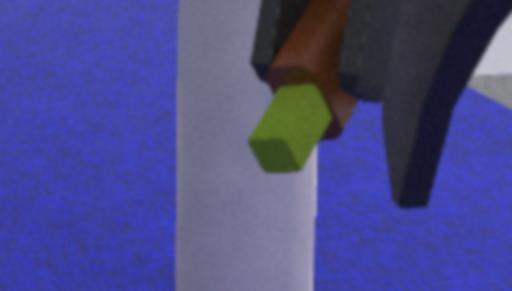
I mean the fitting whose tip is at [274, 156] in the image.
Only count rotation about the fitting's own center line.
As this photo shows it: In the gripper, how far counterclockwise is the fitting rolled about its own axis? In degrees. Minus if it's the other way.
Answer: 13.7
